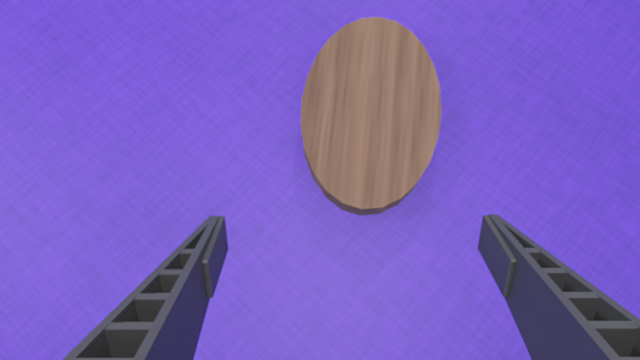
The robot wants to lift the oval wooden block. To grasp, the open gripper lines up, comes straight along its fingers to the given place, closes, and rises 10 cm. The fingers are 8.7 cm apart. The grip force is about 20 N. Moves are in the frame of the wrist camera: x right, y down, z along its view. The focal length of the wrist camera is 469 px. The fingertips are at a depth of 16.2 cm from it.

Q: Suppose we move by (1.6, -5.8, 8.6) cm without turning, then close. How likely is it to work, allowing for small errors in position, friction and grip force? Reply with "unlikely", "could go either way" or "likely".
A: likely

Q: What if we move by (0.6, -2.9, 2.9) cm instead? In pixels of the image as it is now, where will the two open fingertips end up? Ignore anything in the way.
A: (257, 154) and (471, 153)

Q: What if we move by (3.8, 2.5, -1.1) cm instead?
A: (338, 312) and (609, 311)

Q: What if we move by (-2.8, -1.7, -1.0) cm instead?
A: (132, 184) and (402, 182)

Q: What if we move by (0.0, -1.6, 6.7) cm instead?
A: (254, 183) and (432, 183)

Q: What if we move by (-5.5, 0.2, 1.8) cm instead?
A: (92, 233) and (320, 232)

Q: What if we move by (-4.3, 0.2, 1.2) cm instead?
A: (115, 233) and (351, 232)

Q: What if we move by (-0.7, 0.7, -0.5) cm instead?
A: (203, 256) and (464, 255)

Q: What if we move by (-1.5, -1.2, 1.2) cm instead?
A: (192, 196) and (426, 195)
